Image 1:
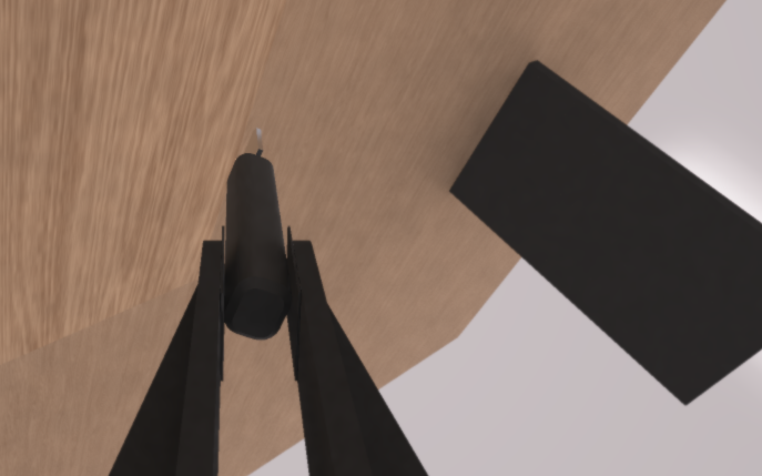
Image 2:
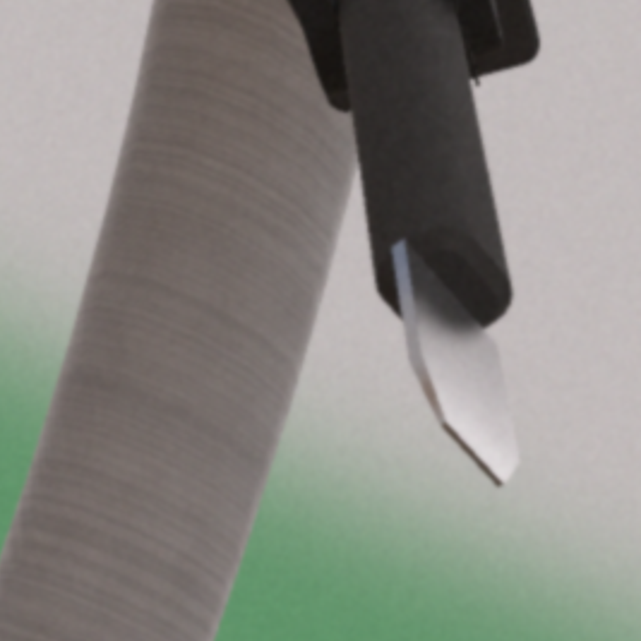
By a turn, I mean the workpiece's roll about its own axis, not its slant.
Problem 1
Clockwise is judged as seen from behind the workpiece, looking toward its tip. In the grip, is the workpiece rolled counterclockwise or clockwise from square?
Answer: Clockwise
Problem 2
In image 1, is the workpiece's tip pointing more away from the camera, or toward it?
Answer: Away
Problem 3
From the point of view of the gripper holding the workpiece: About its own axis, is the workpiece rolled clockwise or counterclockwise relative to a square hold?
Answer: Clockwise
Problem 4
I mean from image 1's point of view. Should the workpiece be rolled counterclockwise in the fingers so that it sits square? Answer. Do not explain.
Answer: Yes
